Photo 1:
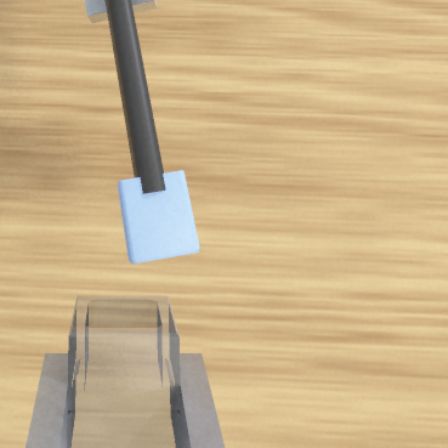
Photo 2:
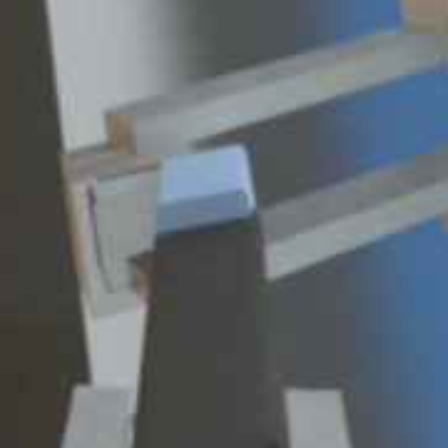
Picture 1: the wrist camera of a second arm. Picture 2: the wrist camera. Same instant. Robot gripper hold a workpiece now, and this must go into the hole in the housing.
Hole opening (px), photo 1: (123, 312)
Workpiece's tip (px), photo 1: (163, 257)
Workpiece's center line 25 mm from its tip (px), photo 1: (139, 124)
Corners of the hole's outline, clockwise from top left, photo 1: (88, 299), (156, 299), (162, 328), (84, 328)
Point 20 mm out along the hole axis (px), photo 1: (123, 206)
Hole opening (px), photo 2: (145, 235)
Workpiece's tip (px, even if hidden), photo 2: (209, 192)
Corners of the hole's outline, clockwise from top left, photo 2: (92, 199), (183, 175), (198, 271), (107, 298)
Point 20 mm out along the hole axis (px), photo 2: (169, 279)
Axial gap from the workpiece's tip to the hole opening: 12 mm
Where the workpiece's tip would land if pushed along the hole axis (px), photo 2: (192, 172)
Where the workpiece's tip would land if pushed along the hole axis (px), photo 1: (164, 331)
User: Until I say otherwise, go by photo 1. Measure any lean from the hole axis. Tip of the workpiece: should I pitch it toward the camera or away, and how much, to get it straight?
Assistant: Away, 14°
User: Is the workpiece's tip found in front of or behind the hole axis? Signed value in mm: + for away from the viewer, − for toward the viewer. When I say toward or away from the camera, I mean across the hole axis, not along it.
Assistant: -8
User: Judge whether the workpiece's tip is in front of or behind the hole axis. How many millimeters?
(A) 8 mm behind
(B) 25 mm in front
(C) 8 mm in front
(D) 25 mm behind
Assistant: C
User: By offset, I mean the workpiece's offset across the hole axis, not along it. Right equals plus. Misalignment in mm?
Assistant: 8 mm
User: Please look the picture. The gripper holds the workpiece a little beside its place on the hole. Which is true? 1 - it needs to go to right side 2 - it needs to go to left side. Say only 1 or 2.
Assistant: 2
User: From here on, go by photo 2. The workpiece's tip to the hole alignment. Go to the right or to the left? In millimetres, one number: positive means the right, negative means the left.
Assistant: -7
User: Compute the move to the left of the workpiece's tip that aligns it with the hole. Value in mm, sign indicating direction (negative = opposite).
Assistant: 7
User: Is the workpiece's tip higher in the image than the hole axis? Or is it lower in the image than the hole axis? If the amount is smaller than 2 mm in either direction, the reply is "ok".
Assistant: Higher
